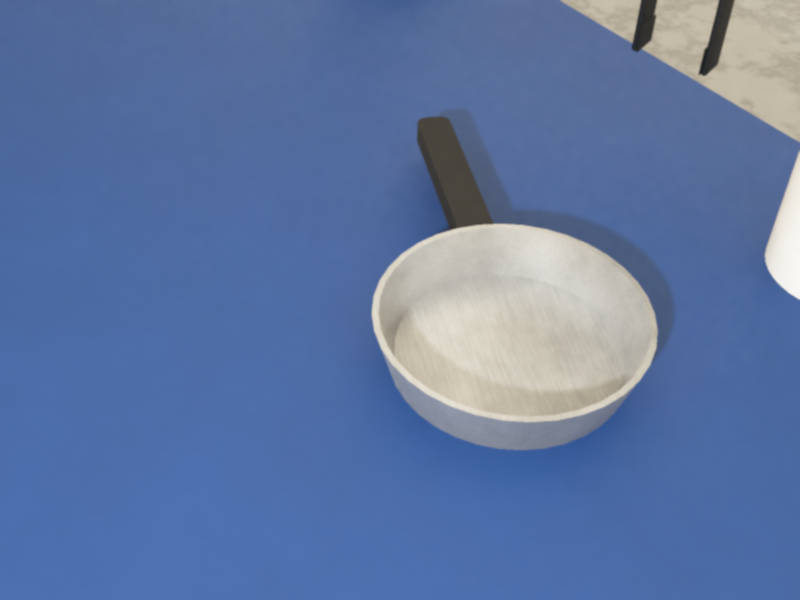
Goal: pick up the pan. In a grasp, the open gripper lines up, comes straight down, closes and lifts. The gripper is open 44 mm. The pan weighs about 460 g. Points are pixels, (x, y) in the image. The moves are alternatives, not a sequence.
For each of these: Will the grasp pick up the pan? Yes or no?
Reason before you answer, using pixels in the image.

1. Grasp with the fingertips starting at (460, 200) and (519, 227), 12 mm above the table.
Way in: a finger hits the pan at (471, 171).
Answer: No

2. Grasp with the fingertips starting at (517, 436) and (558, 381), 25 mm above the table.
Way in: a finger hits the pan at (503, 418).
Answer: No
